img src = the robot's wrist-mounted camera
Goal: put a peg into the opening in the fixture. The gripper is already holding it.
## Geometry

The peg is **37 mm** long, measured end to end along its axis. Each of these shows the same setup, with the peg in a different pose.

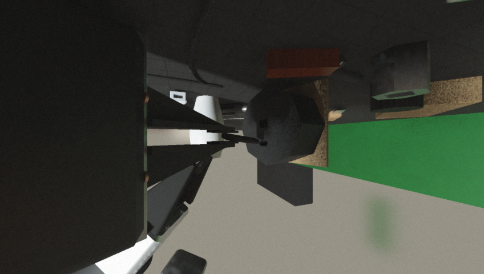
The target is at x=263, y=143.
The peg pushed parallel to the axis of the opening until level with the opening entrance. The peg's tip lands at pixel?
x=260, y=140

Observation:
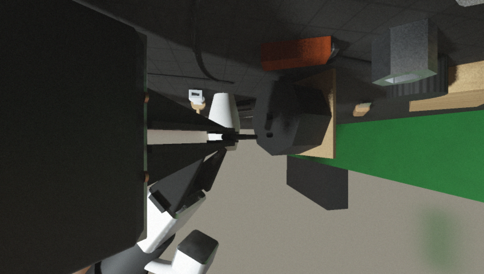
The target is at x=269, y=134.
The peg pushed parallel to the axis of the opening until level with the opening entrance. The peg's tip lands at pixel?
x=268, y=137

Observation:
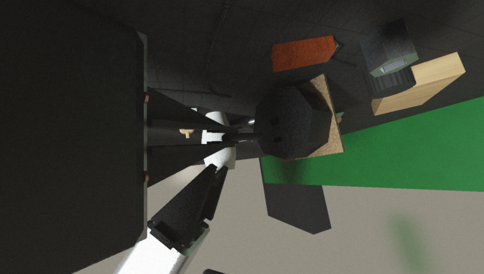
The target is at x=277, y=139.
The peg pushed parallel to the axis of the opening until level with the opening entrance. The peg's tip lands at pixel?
x=275, y=137

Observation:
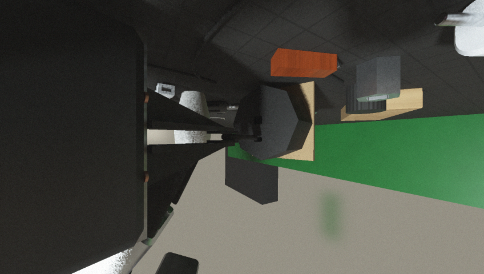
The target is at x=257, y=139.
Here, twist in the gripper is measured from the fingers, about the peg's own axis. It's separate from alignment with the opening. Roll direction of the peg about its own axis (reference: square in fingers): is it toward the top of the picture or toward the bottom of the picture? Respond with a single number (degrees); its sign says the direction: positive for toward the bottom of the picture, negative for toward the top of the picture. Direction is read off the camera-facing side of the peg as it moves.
0.0
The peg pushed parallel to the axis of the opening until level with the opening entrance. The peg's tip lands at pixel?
x=258, y=138

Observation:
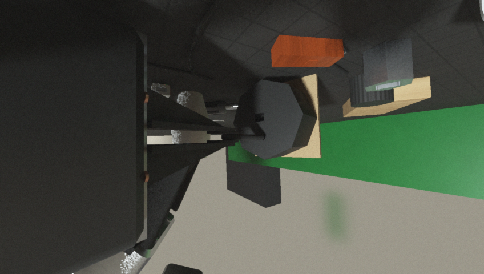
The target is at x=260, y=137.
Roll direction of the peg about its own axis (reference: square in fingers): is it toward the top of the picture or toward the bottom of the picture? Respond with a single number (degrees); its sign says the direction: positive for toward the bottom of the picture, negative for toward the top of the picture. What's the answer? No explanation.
-0.1
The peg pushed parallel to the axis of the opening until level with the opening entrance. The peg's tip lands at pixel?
x=261, y=137

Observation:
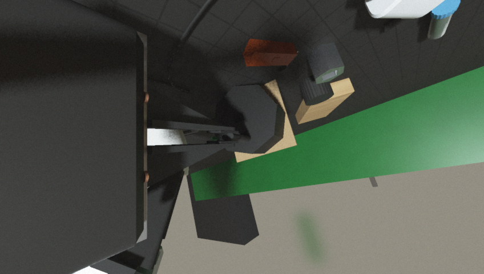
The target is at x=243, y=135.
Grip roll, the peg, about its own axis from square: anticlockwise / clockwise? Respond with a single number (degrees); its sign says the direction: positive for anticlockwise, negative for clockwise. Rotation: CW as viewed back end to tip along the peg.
+11.0
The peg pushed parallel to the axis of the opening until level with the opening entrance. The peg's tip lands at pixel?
x=246, y=139

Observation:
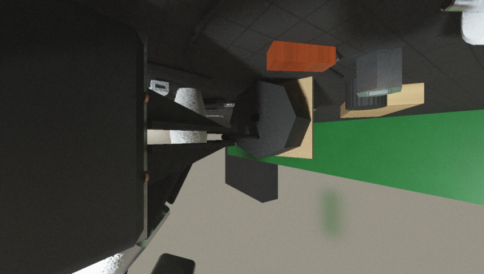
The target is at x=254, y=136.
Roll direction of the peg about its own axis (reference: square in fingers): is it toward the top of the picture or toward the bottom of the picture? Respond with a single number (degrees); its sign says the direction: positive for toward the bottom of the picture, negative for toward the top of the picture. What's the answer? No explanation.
0.0
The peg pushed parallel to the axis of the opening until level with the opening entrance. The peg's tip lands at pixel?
x=254, y=136

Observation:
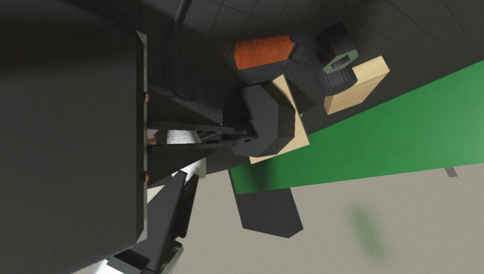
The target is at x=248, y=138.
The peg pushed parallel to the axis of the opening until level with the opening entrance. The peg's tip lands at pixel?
x=254, y=137
